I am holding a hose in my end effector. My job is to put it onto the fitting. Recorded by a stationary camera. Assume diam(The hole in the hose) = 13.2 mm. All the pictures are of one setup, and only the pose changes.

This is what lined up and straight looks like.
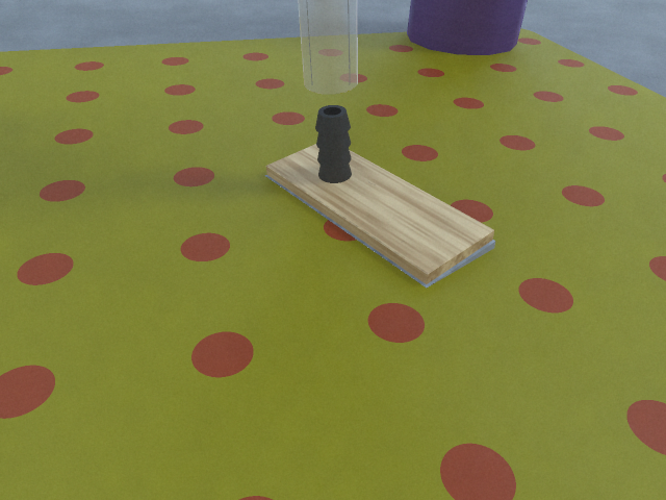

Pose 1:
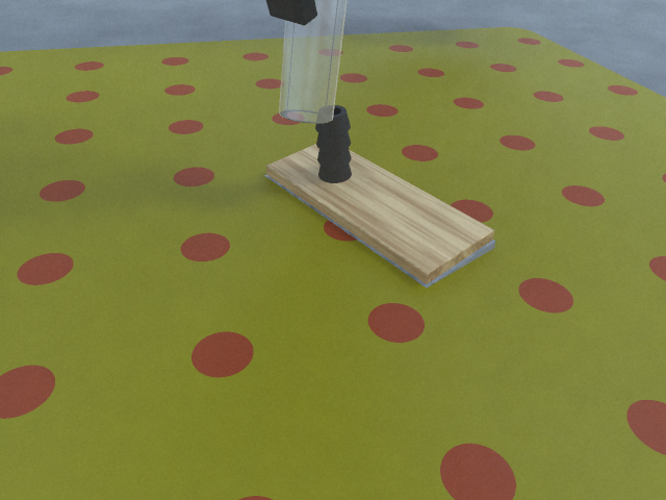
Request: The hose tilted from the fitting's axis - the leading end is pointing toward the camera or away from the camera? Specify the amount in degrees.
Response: Toward, 13 deg

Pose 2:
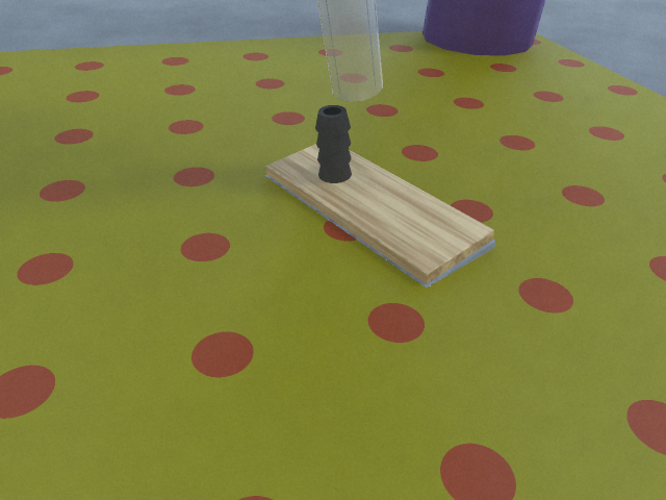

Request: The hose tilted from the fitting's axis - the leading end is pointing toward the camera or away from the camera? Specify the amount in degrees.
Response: Away, 5 deg

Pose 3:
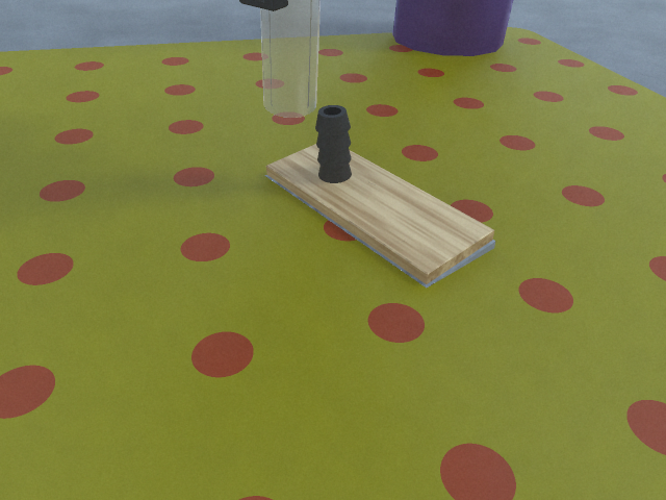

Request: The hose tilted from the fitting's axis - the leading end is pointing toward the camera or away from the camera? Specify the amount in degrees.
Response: Away, 5 deg

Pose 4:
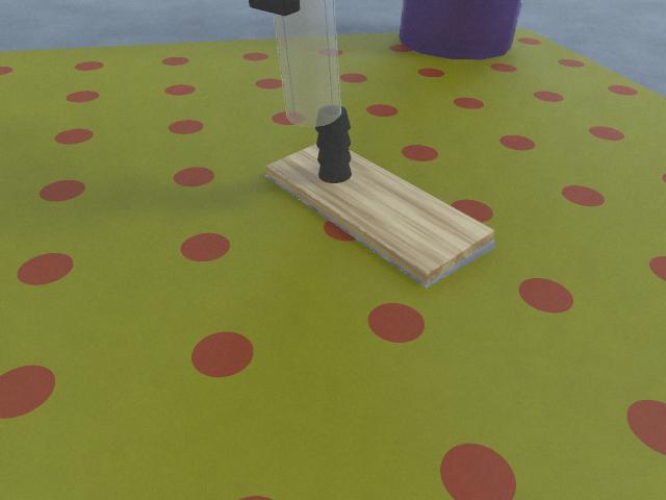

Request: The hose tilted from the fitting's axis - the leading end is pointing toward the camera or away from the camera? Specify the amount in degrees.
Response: Away, 2 deg

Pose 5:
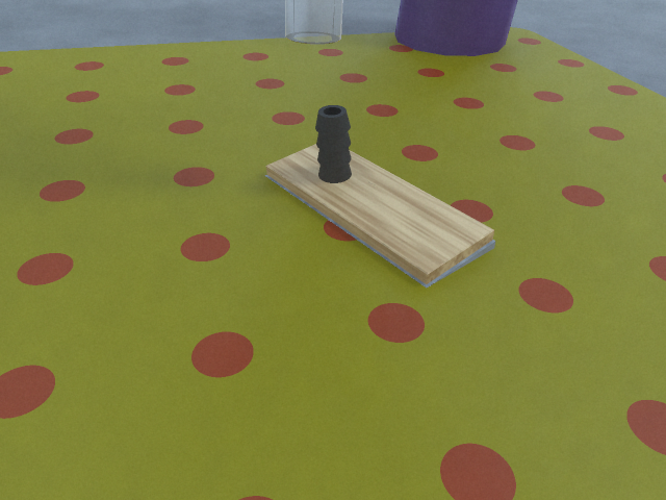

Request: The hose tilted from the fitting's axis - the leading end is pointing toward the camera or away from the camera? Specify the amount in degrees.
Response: Toward, 6 deg

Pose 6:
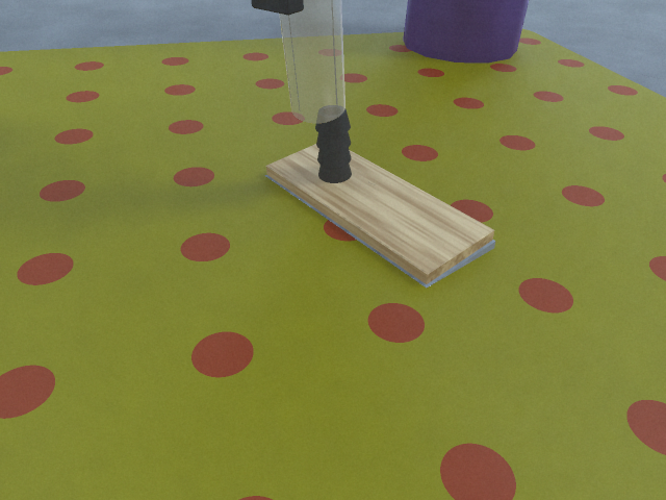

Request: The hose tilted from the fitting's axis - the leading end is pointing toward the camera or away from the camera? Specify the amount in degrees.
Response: Away, 10 deg

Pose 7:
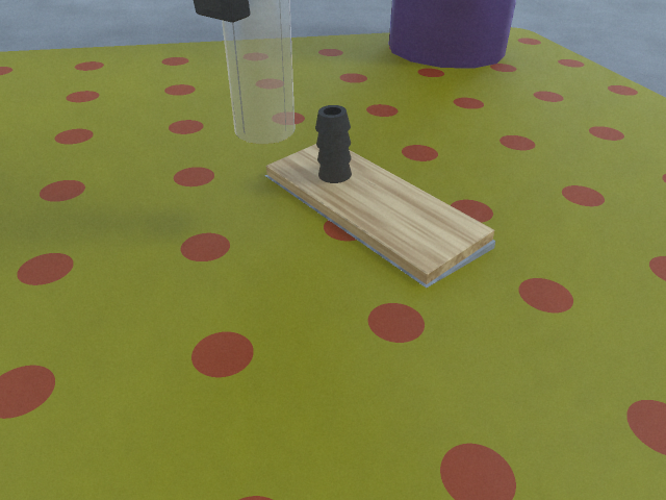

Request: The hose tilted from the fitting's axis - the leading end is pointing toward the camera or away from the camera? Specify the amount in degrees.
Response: Away, 1 deg
